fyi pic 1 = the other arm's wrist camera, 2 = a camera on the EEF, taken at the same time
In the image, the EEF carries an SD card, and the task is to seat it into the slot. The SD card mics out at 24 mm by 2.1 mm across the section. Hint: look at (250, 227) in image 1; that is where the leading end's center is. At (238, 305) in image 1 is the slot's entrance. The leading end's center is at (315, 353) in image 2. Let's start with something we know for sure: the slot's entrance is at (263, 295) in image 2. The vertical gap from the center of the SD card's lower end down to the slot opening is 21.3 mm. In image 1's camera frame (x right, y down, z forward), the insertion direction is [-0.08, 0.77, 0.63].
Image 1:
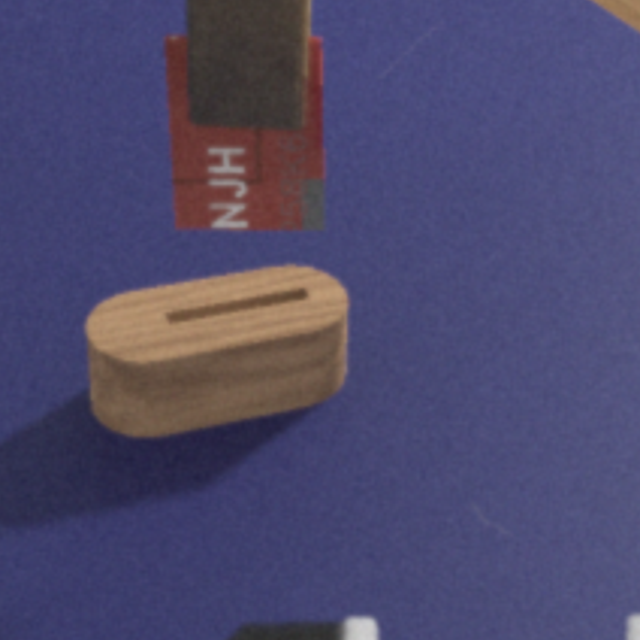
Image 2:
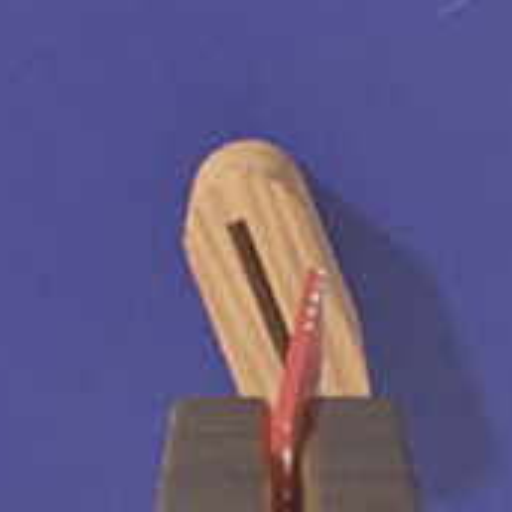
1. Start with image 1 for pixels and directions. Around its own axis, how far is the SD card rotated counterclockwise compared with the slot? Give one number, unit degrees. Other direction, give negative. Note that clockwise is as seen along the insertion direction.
-21
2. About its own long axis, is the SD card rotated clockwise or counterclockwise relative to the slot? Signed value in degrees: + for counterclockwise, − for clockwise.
-21
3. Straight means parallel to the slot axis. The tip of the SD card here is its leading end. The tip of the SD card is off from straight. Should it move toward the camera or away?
away
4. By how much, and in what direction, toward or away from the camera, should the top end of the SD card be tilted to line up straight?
9° toward the camera
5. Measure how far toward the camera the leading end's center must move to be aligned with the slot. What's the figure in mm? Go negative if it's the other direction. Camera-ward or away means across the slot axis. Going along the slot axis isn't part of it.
-7.4
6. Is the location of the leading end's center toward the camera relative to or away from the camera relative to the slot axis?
Toward
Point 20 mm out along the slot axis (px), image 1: (237, 208)
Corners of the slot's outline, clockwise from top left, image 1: (164, 313), (304, 287), (310, 298), (169, 324)
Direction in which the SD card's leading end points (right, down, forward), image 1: [-0.03, 0.86, 0.51]
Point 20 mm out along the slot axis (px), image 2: (262, 367)
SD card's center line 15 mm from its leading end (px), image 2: (301, 426)
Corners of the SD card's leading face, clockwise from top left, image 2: (307, 267), (323, 268), (323, 439), (308, 438)
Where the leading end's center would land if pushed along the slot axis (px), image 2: (309, 279)
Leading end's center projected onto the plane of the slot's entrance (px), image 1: (250, 332)
